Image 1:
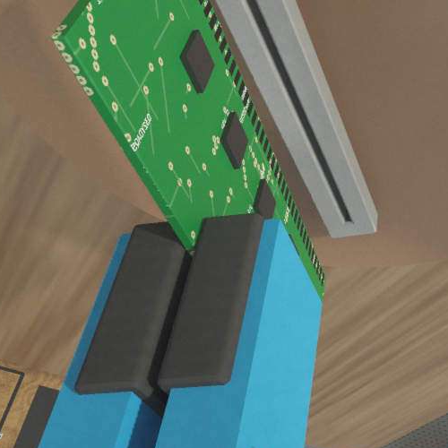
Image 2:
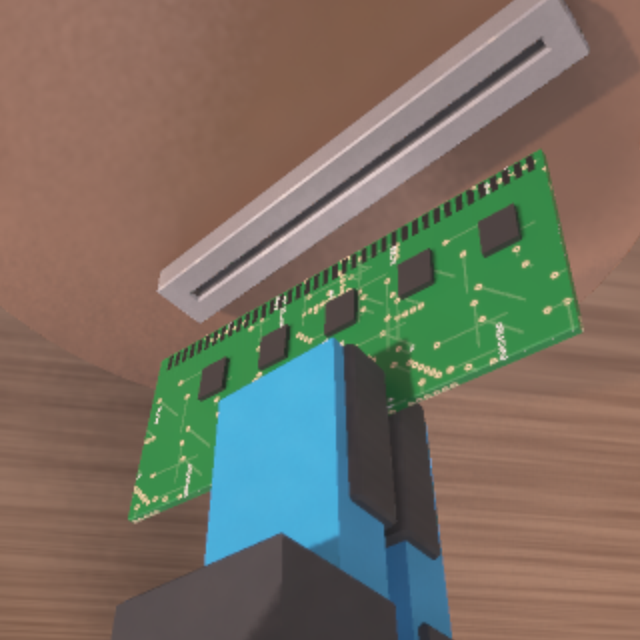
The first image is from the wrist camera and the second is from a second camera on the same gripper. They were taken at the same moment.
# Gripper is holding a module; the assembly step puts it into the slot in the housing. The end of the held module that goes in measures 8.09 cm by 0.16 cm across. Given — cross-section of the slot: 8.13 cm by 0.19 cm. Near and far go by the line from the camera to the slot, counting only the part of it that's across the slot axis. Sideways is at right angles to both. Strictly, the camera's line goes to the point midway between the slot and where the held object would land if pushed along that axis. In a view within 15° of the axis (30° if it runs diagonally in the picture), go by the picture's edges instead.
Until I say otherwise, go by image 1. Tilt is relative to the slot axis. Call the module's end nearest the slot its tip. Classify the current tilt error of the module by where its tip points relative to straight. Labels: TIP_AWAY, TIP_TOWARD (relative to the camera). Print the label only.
TIP_AWAY

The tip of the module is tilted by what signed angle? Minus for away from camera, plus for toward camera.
-3°

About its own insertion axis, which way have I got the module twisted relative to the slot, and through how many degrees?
Clockwise, through 3 degrees.

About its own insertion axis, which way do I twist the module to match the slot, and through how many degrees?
Counterclockwise, through 3 degrees.

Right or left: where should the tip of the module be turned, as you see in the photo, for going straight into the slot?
left

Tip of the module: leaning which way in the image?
Right

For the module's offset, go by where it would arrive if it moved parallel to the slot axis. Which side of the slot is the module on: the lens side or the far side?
the lens side

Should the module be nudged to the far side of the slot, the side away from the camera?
Yes

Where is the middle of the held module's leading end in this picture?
[262, 136]

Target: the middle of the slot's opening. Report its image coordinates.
[291, 95]

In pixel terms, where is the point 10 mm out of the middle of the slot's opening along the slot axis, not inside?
[284, 128]

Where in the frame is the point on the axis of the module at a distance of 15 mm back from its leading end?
[246, 192]

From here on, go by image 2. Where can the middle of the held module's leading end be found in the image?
[326, 272]

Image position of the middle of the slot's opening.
[346, 187]

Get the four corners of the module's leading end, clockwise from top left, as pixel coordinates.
[168, 356], [529, 154], [534, 161], [174, 360]

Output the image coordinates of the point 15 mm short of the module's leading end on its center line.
[323, 335]

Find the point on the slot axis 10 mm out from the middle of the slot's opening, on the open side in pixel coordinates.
[348, 220]

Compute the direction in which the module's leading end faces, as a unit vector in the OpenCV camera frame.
[0.03, -0.79, 0.61]

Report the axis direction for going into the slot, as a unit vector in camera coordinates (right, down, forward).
[-0.03, -0.77, 0.63]

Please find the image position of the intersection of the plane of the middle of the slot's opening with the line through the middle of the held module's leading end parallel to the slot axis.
[325, 207]

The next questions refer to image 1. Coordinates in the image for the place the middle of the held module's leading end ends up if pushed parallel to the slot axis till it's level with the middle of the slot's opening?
[277, 73]
